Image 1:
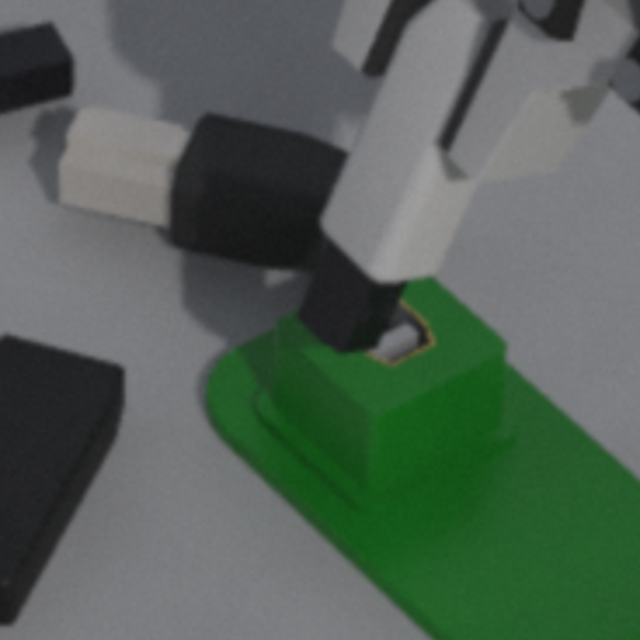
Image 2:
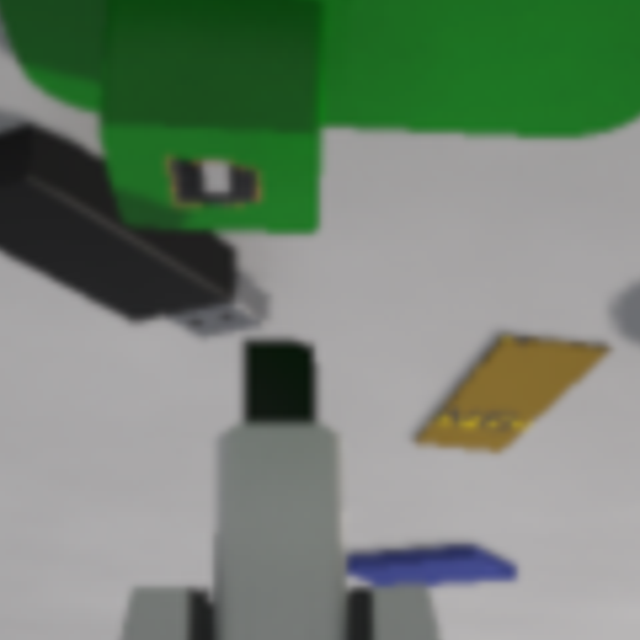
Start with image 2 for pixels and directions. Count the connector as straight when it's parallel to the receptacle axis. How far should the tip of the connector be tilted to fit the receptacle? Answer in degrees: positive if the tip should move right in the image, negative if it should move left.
+2°
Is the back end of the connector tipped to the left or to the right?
right
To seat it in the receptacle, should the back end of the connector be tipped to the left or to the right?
left
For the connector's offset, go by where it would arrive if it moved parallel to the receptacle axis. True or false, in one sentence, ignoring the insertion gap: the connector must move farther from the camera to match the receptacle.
False, it must not move farther from the camera.
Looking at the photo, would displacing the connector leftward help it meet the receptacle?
Yes
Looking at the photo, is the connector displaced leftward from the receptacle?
No
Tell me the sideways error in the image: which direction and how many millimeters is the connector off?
Right, 7.3 mm
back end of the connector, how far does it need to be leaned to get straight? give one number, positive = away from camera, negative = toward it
+22°
